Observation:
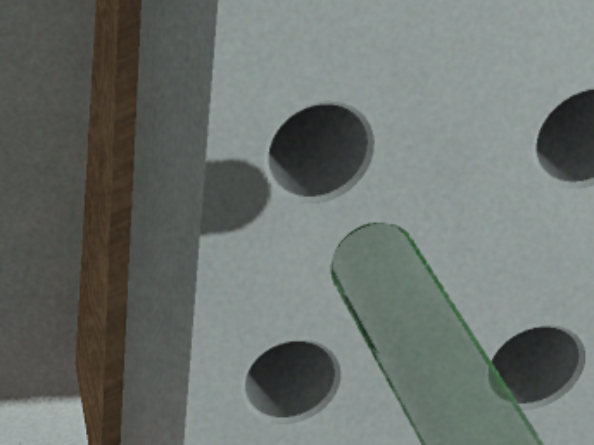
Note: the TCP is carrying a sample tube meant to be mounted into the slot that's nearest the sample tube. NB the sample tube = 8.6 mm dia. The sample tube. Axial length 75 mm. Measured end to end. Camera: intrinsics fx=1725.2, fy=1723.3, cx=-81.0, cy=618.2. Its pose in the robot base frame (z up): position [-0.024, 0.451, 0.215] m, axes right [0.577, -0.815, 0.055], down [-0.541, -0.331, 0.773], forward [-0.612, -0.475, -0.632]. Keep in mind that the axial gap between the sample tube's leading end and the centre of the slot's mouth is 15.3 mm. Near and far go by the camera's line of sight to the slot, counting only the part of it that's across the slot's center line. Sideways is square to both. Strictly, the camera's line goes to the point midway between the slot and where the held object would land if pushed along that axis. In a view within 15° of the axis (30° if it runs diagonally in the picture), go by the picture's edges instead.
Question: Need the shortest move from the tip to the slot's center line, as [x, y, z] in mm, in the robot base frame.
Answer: [1.8, 4.1, -0.7]
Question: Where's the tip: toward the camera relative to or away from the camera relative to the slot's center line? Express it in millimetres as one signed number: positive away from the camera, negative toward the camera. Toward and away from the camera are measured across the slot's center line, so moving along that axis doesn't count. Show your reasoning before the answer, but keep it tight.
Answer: Tip at (370, 257), slot at (319, 153)
Gap along the axis ≈ 15.3 mm
Pushed straight in, it lands at (335, 187)
Its miss has a component of 37.0 px away from the camera
Scale that way ≈ 8.2 px/mm
Offset = 37.0 / 8.2 = 4.5 mm
Answer: 4.5
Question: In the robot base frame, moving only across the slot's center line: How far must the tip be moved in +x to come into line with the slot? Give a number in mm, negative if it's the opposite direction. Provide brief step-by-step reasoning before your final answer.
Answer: Move right ≈ 0.1 mm, along [0.91, -0.40, -0.09]
Move away from the camera ≈ -4.5 mm, along [-0.39, -0.91, 0.15]
x: 0.1 × 0.91 + -4.5 × -0.39 = 1.8 mm
Answer: 1.8
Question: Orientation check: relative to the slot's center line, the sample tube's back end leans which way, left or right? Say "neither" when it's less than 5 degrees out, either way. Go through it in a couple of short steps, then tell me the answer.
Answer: Tip at (370, 257)
30 mm back along its center line: (470, 426)
If it were straight, that would be at (455, 427)
The difference has a component of 13.5 px right
At about 12.12 px/mm, that's 13.5 / 12.12 = 1.1 mm
Its back end leans asin(1.1 / 30) = 2° that way, so its tip points left
Answer: neither
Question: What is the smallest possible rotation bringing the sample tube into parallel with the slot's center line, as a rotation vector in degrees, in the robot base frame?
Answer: [-2, -1, 0]
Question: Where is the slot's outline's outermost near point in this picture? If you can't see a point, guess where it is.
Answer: (299, 114)
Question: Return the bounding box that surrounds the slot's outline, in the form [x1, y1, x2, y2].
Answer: [269, 106, 368, 198]
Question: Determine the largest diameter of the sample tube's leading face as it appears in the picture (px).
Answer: 81
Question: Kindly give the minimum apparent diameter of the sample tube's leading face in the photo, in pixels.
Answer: 63
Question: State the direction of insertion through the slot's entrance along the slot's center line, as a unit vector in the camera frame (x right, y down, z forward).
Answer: [-0.05, -0.65, 0.76]
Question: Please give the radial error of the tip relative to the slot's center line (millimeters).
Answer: 4.5
